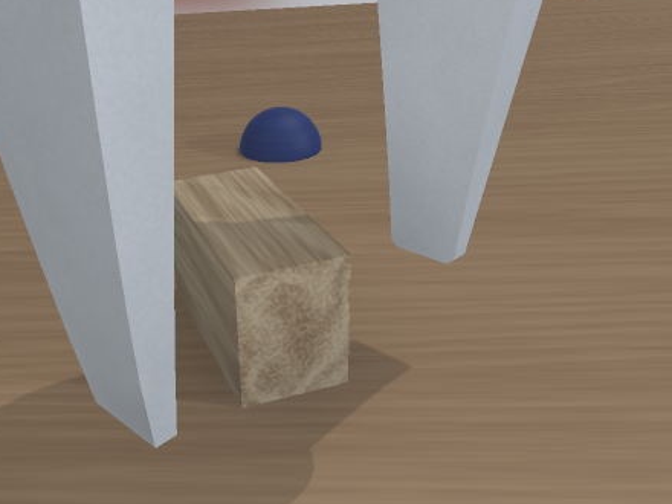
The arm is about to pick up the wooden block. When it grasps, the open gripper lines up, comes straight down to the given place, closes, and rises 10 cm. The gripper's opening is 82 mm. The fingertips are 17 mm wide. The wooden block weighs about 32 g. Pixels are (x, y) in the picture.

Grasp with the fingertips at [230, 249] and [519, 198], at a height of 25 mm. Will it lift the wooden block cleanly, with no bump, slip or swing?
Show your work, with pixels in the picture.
Way in: a finger hits the wooden block at [236, 226].
Answer: No.
